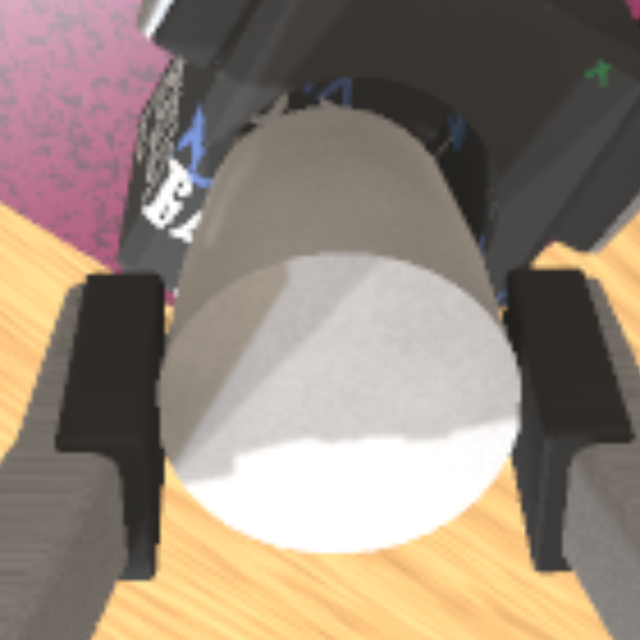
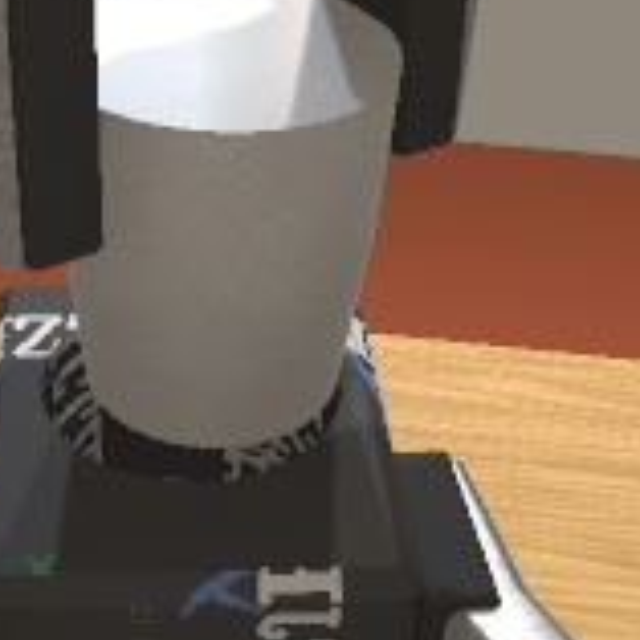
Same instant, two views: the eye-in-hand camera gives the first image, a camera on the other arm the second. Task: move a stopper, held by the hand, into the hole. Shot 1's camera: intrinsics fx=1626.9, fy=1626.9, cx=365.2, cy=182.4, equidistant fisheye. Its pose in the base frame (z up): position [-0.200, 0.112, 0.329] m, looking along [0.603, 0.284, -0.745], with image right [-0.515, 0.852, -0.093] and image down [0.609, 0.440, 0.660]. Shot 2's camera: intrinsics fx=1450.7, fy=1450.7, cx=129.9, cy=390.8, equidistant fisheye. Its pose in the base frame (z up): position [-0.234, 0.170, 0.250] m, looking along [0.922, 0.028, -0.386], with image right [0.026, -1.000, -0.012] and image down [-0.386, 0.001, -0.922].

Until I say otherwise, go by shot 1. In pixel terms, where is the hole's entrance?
x=356, y=208

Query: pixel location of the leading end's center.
x=328, y=217

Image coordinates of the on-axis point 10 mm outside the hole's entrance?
x=359, y=250

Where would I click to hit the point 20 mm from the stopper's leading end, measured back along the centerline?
x=333, y=304

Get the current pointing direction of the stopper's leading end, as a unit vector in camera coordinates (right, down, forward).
[-0.05, -0.45, 0.89]

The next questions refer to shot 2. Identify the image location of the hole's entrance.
x=191, y=381

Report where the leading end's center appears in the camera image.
x=211, y=364

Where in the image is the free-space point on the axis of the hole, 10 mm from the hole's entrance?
x=191, y=309

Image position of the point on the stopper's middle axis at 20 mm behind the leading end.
x=217, y=217

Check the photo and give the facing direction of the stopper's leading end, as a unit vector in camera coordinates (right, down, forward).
[0.00, 0.77, 0.63]

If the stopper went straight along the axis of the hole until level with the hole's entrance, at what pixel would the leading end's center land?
x=211, y=367

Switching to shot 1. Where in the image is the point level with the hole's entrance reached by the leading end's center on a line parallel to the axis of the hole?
x=328, y=215

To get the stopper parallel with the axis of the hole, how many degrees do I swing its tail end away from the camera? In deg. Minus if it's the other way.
1

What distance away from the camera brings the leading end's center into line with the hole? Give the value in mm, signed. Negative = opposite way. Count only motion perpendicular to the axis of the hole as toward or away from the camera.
-0.7
